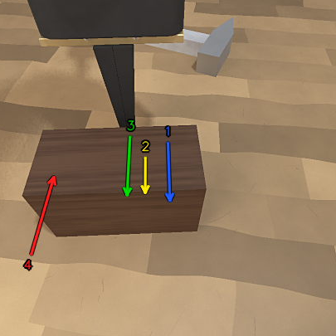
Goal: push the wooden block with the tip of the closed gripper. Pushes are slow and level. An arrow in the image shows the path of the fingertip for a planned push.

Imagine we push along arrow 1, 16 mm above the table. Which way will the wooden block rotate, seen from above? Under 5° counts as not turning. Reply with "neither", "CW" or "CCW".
CW
